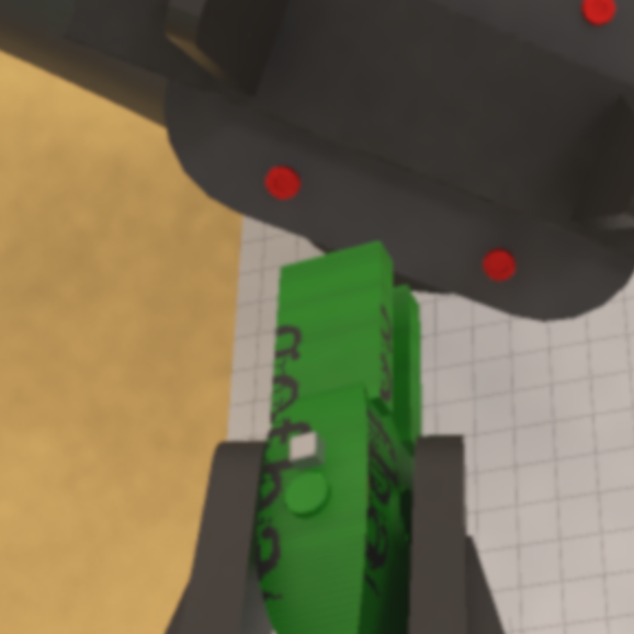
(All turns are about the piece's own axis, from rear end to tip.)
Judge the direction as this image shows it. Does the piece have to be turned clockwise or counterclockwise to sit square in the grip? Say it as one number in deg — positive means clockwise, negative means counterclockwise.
17.8
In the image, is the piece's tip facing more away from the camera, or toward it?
Away
